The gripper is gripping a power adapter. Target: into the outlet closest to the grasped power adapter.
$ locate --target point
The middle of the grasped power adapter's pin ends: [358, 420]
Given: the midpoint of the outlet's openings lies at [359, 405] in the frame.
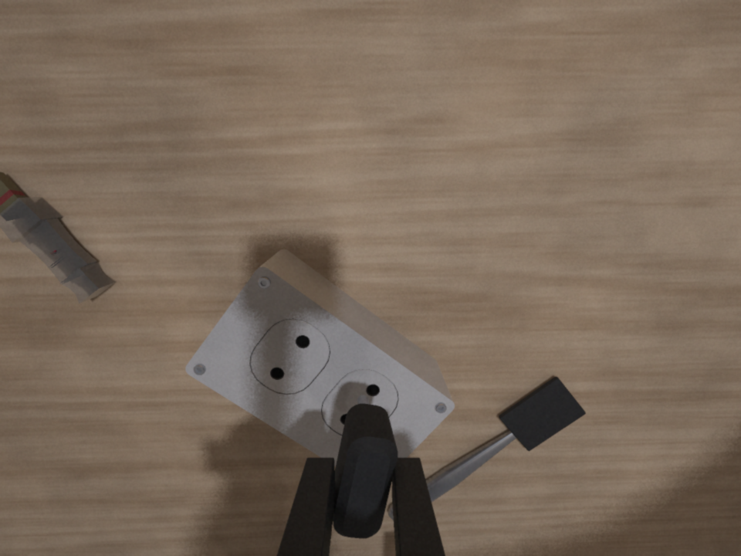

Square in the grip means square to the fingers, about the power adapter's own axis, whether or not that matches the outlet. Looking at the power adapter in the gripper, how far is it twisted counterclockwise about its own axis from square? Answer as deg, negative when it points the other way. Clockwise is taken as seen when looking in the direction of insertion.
-12
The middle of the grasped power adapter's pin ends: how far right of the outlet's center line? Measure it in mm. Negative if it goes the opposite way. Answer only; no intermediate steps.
-0.5
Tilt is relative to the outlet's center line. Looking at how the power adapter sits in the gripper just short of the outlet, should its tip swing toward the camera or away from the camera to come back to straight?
Its tip should swing 6° toward the camera.
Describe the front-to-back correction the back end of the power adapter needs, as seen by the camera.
Leaning away from the camera
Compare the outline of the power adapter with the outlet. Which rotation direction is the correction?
Clockwise
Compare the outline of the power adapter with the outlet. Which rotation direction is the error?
Counterclockwise
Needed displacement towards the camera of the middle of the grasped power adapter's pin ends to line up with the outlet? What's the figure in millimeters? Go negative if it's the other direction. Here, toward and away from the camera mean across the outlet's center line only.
-2.0
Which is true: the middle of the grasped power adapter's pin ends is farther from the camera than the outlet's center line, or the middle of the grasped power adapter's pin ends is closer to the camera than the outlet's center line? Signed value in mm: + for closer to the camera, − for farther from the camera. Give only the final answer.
2.0
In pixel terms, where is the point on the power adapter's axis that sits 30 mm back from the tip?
[363, 472]
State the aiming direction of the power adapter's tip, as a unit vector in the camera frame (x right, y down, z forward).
[-0.09, -0.17, 0.98]
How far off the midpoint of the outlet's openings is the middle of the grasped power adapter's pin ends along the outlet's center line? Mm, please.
13.2 mm
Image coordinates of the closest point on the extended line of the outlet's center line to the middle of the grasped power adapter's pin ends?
[359, 424]
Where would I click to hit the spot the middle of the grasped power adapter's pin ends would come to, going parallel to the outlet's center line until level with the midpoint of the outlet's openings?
[358, 401]
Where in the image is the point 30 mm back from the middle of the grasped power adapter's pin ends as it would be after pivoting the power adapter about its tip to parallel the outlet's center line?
[356, 480]
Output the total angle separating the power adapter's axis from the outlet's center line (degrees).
7 degrees
